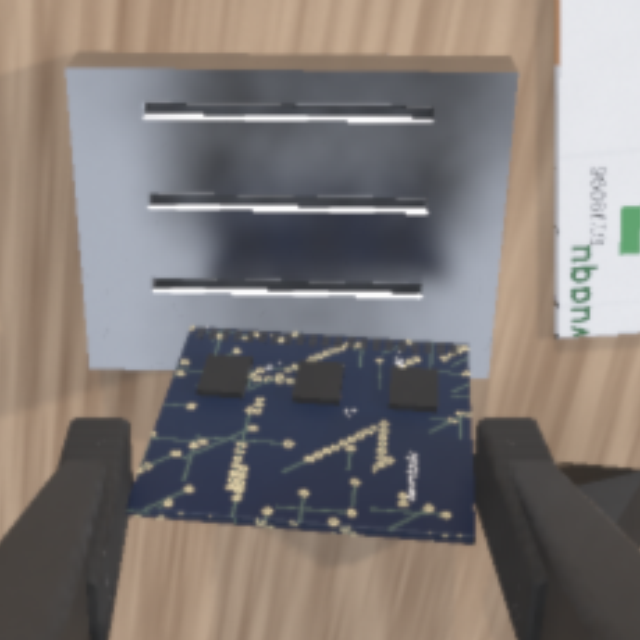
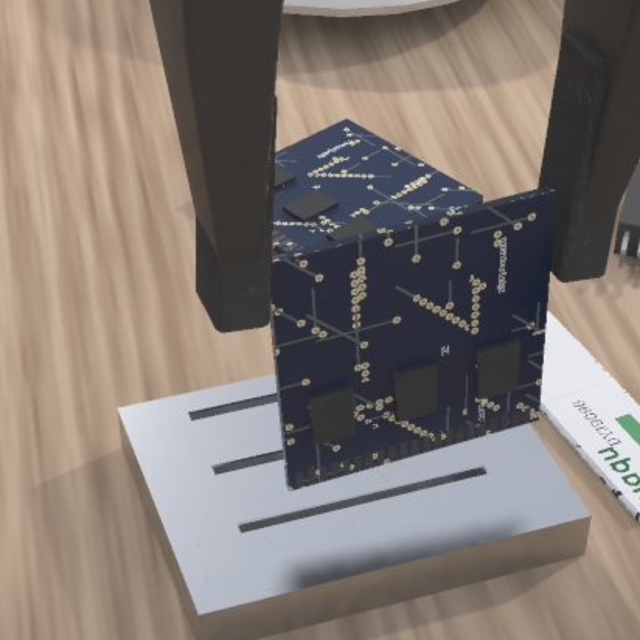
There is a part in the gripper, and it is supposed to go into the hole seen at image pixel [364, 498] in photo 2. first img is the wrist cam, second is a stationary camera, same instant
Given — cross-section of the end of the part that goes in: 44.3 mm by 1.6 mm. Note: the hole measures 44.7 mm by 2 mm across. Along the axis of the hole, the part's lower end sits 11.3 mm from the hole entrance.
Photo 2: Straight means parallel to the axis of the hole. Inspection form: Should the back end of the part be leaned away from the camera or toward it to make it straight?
The back end should be leaned 4° away from the camera.

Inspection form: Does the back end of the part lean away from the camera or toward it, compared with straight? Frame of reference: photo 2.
The back end leans 4° toward the camera.

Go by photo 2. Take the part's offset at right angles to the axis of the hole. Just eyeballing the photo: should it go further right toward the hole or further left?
It should go further left.

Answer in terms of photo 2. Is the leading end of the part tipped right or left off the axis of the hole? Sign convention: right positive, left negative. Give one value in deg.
3

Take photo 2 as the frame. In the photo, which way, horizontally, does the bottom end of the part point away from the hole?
Right
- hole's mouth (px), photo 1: (285, 287)
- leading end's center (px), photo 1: (327, 338)
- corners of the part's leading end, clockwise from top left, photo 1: (193, 325), (466, 343), (465, 351), (193, 334)
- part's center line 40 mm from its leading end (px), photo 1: (302, 491)
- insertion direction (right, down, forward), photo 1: [0.07, -0.47, 0.88]
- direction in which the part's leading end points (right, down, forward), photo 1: [0.14, -0.50, 0.86]
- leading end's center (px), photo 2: (414, 453)
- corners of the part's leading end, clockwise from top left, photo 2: (288, 485), (533, 415), (537, 421), (291, 492)
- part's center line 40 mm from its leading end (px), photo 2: (412, 262)
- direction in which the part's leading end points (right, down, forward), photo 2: [0.04, 0.66, 0.75]
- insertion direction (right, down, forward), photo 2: [-0.01, 0.70, 0.71]
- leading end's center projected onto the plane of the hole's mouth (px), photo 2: (411, 502)
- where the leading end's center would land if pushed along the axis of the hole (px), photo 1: (328, 307)

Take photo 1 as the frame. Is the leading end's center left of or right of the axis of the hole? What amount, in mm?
right, 7.3 mm

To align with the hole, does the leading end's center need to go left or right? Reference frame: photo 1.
left

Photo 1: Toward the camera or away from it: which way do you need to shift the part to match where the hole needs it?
Toward

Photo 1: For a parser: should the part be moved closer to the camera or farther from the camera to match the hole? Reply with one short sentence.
It should be moved closer to the camera.
